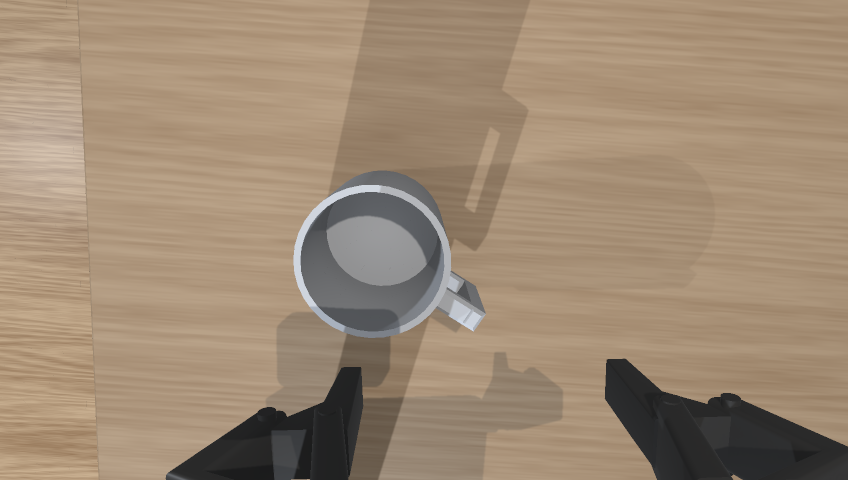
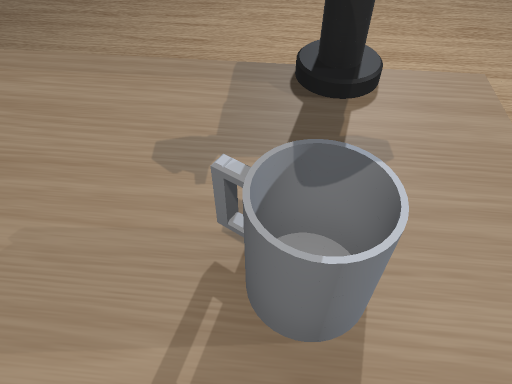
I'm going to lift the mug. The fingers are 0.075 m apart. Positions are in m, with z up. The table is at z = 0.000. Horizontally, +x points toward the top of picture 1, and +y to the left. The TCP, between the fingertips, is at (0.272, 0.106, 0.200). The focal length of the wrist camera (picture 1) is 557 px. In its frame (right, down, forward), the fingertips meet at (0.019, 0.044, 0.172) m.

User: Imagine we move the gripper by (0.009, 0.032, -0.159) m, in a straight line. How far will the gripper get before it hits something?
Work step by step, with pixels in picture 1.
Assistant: Path of the gripper's tip: (484, 383) to (397, 245)
Height above the table: 0.200 m to 0.041 m
After 0.135 m, a finger hits the mug at (305, 283).
Answer: About 0.135 m

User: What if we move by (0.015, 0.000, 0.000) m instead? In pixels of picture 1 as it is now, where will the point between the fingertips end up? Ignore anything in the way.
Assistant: (485, 337)

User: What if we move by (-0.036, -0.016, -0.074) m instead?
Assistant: (499, 383)
